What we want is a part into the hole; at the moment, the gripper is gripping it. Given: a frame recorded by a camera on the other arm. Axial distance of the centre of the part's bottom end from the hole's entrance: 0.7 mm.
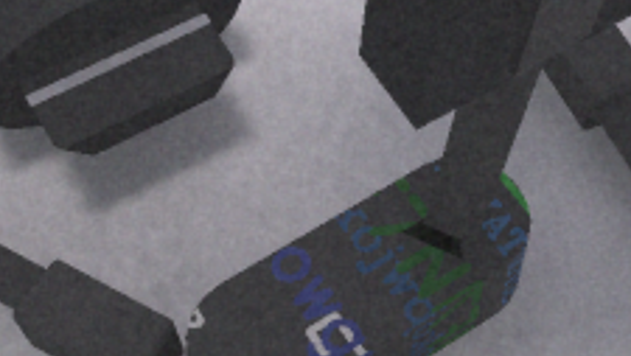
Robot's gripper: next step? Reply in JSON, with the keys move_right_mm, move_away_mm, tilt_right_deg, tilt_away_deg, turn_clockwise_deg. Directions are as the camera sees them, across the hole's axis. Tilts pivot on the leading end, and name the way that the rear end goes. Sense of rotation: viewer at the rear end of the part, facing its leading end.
{"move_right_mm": -2.5, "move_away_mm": -1.5, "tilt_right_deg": -6, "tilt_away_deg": 0, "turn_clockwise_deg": 3}
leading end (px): [454, 222]
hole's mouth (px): [440, 229]
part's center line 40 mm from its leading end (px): [493, 105]
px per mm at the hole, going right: 5.6
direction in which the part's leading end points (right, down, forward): [-0.12, 0.47, 0.87]
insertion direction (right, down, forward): [-0.02, 0.48, 0.88]
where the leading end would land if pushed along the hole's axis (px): [454, 224]
